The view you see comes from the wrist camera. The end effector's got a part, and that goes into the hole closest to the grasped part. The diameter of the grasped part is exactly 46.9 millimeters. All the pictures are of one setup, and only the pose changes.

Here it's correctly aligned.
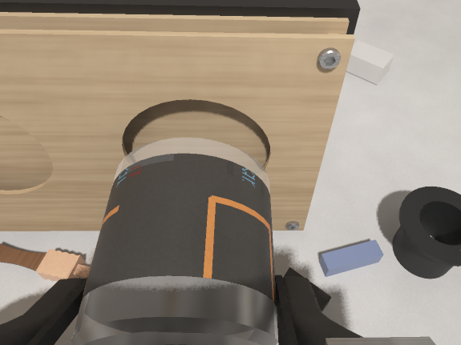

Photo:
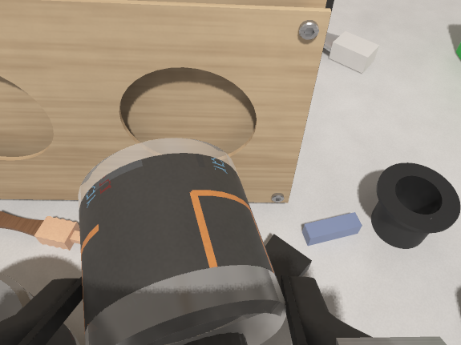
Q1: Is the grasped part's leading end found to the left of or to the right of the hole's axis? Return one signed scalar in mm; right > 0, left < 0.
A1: -6.0
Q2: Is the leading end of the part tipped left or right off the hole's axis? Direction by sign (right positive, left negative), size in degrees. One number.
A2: -17
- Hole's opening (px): [189, 122]
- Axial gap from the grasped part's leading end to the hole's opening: 28.8 mm

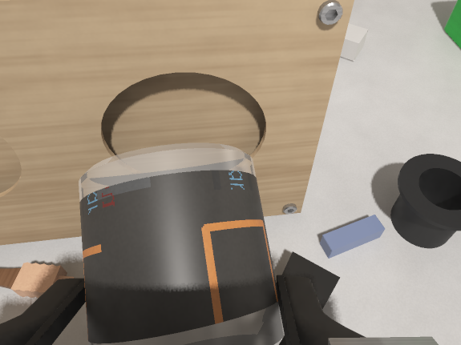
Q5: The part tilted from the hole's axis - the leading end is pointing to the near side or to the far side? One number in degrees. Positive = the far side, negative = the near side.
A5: -23
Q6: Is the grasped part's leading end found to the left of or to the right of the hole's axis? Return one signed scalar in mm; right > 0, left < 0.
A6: -5.2
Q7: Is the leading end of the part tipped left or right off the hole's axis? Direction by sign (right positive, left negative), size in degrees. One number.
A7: -6
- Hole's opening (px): [186, 136]
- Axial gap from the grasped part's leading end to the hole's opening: 11.5 mm

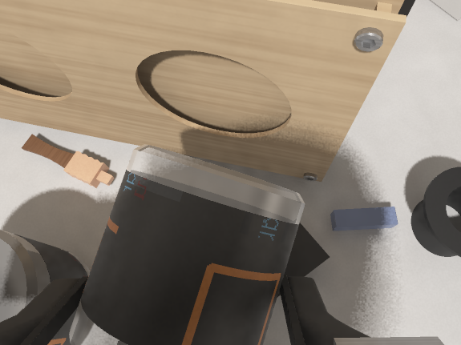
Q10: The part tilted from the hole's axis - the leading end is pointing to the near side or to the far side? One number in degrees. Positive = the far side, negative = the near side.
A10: -17
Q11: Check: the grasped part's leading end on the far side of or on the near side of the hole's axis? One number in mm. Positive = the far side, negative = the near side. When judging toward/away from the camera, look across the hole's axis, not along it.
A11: -8.3
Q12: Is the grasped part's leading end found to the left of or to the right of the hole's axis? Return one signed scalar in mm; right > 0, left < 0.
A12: 7.7
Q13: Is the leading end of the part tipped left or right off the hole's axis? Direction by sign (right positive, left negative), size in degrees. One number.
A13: 3
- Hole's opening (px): [213, 101]
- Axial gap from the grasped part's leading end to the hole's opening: 23.5 mm

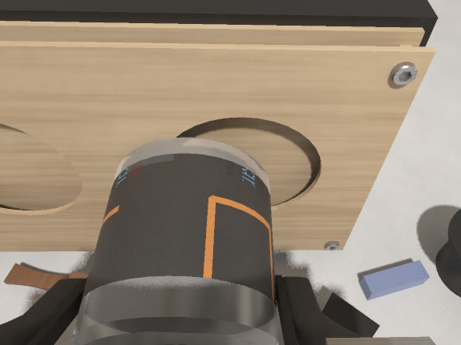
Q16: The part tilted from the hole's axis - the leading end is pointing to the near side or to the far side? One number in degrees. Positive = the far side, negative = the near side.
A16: 0
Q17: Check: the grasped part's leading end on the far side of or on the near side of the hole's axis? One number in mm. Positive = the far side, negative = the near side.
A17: 5.7
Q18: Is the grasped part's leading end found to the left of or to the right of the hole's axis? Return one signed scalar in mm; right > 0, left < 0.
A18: -14.2
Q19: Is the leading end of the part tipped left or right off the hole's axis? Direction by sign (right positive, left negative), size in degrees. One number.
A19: 0
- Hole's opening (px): [241, 173]
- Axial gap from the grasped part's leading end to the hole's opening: 0.2 mm

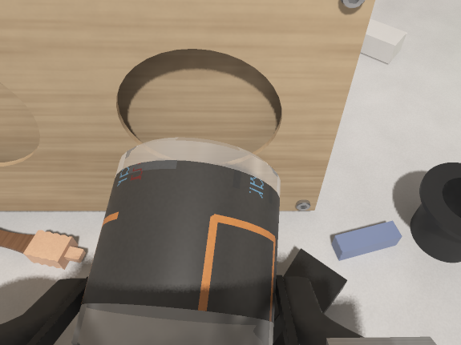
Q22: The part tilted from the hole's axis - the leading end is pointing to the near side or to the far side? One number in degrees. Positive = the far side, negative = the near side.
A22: -13
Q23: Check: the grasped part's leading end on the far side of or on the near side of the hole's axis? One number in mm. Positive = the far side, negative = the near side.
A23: 10.0
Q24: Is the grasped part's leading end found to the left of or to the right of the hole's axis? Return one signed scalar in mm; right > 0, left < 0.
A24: 1.9
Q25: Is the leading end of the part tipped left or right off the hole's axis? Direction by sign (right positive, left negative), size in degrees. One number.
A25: 3
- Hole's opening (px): [200, 117]
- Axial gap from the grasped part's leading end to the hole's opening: 13.0 mm

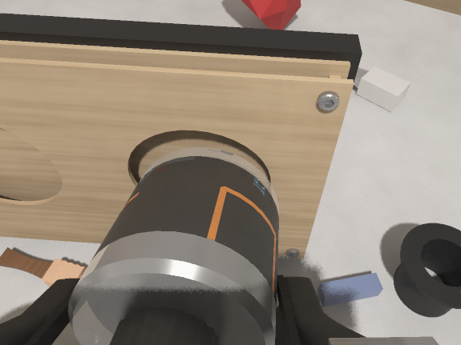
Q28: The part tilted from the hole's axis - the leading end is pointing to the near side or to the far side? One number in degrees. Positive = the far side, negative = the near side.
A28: 19
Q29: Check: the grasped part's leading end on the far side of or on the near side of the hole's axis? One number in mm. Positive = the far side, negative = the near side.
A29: 2.1
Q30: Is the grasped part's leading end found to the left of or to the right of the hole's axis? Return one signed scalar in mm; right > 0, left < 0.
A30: 4.5
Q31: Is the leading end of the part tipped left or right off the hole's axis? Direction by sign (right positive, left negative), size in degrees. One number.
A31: 5
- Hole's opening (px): [199, 180]
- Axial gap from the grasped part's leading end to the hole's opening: 8.4 mm
